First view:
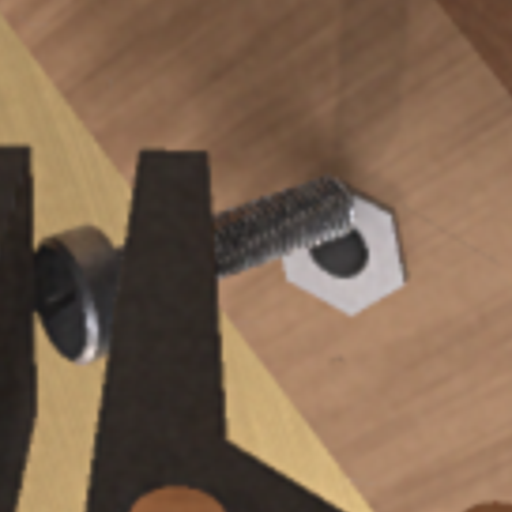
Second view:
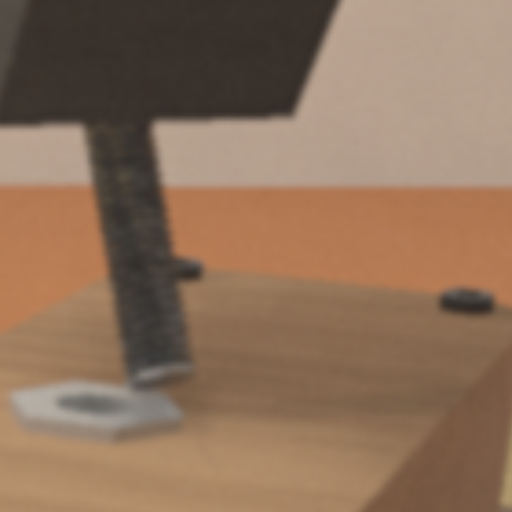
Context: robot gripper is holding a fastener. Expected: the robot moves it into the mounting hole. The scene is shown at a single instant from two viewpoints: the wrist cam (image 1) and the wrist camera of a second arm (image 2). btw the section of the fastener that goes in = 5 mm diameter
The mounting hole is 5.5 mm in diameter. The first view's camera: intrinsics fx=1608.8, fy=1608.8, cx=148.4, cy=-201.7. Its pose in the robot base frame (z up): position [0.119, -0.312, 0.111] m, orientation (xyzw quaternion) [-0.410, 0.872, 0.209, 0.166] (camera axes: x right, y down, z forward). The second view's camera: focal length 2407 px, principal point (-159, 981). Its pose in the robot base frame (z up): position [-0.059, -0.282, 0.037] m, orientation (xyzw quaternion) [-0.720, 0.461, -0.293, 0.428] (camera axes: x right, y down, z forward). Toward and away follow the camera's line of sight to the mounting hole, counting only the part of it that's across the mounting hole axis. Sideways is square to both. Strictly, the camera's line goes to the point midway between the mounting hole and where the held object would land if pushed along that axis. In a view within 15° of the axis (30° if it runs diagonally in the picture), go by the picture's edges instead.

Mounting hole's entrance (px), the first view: (337, 248)
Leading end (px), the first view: (337, 204)
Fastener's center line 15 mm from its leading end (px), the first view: (185, 257)
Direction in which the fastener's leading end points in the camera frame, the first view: [0.84, -0.14, 0.53]
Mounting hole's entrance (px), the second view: (95, 404)
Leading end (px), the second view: (161, 381)
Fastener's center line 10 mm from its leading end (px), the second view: (136, 235)
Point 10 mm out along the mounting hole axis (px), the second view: (107, 251)
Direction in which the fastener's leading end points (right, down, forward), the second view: [0.17, 0.99, 0.00]
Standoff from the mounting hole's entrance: 1 mm
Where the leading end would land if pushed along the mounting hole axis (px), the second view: (160, 400)
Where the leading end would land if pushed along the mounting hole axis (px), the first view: (342, 197)
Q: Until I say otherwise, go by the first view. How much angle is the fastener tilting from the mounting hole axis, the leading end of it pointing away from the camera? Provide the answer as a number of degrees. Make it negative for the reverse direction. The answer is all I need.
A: -16
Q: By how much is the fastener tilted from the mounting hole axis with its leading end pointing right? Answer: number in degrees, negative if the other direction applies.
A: 25
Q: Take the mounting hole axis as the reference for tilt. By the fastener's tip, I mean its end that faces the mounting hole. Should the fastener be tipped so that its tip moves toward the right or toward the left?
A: Its tip should move toward the left.
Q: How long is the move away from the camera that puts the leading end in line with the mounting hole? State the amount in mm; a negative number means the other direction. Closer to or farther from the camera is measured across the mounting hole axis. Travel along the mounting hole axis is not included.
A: 4
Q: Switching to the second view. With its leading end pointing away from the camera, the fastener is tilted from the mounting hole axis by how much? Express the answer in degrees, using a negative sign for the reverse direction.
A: -26
